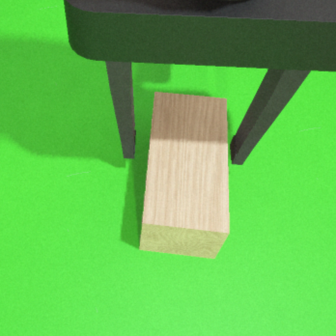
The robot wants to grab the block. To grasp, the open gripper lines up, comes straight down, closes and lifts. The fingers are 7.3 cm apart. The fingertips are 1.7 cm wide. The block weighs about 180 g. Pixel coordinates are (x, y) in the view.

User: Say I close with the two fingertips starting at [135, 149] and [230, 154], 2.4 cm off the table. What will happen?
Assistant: It's held firmly, and lifts cleanly.
